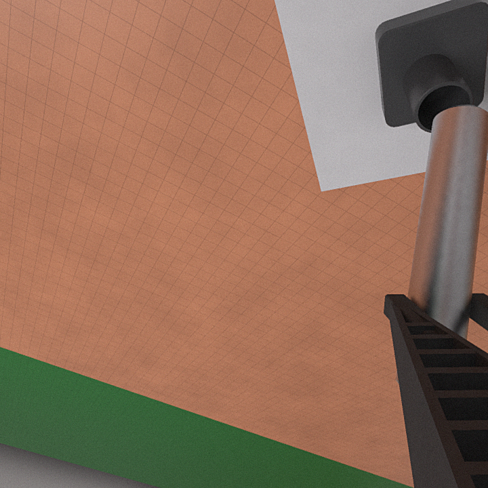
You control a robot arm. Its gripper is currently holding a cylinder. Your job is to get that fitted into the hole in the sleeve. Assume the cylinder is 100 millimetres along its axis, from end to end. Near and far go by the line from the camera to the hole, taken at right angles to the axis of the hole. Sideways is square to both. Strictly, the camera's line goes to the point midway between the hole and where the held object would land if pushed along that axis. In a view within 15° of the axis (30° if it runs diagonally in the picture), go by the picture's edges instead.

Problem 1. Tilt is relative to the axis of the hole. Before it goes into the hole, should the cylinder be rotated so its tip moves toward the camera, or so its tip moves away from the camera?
It should be rotated so its tip moves away from the camera.
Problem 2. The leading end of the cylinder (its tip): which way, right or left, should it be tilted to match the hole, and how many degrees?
Left, 26°
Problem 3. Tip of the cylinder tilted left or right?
Right
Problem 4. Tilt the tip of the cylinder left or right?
Left
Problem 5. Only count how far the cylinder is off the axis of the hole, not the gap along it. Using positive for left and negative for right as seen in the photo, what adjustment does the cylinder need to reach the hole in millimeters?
+4 mm
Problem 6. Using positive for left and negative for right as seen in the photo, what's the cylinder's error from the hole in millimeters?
-4 mm
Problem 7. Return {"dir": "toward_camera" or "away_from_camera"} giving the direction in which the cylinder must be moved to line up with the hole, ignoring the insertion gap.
{"dir": "away_from_camera"}
